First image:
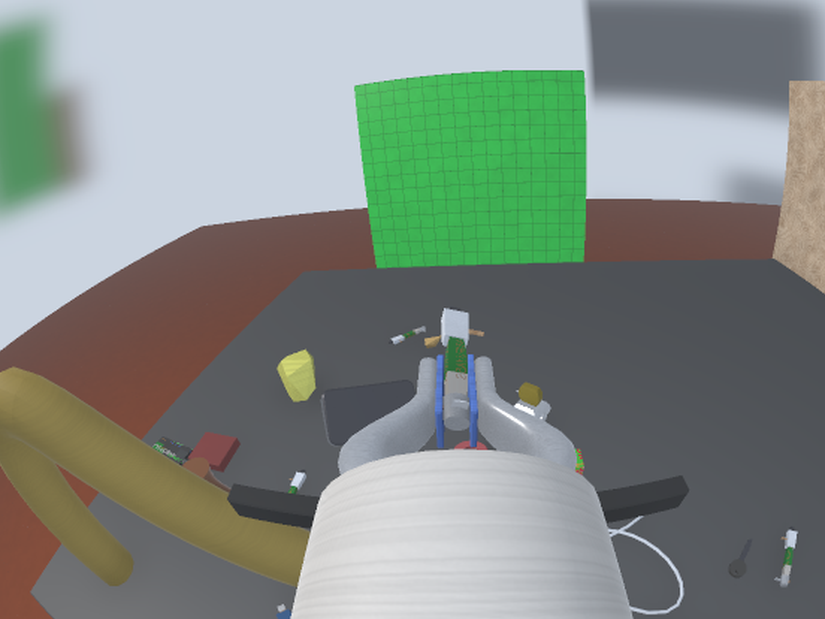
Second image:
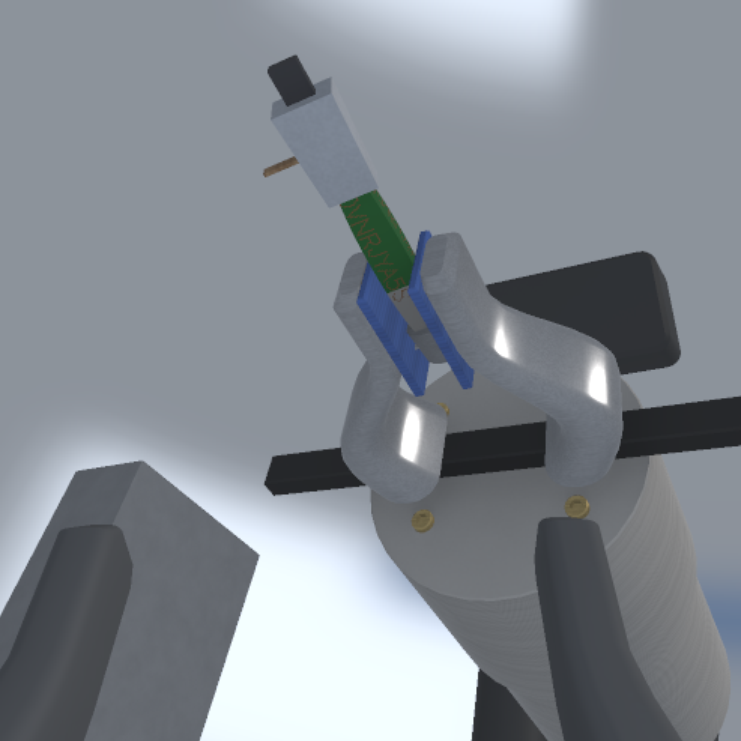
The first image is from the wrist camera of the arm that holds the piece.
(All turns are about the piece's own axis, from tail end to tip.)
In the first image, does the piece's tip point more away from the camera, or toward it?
away
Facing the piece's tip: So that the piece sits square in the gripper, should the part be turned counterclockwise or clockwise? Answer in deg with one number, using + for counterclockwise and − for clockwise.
-14.2
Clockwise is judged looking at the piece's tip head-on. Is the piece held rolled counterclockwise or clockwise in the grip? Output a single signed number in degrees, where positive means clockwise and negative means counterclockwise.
-14.2
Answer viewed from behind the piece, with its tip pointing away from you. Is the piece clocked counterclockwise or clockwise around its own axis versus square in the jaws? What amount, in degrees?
clockwise, 14.2°
